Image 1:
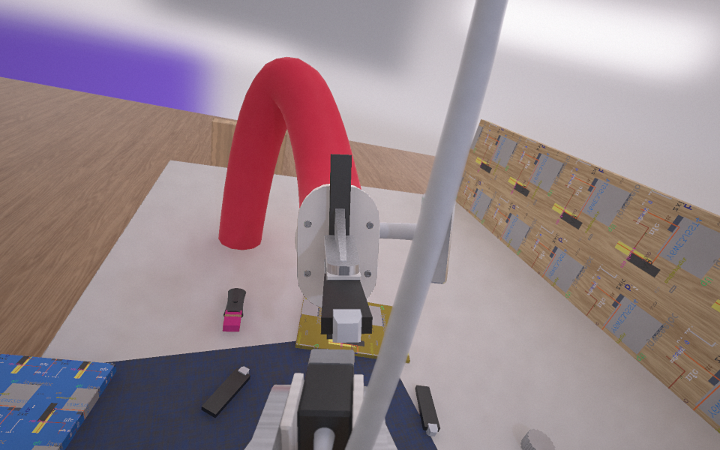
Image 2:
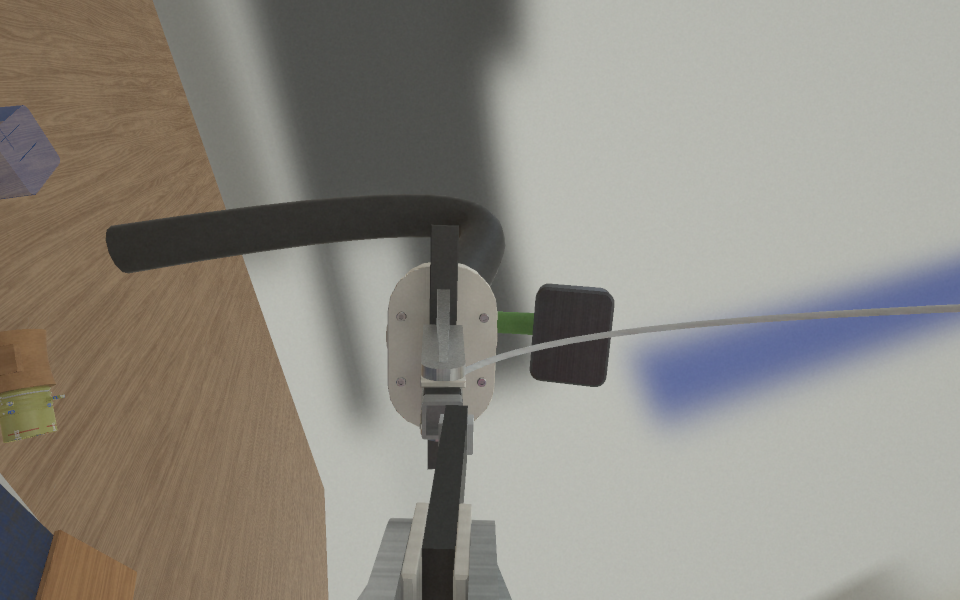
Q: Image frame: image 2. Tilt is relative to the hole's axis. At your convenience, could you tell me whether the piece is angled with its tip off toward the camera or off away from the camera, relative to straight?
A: Toward
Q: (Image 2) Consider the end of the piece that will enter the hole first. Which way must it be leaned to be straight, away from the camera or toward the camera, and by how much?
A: Away from the camera, 5.0°
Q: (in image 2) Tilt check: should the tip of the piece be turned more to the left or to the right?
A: left
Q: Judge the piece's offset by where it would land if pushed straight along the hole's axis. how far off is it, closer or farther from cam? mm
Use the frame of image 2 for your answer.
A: closer, 3.8 mm
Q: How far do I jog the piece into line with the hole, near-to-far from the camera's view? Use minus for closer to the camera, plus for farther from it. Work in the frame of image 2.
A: +3.8 mm
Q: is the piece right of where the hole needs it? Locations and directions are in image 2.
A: yes
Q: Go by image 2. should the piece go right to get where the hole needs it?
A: no
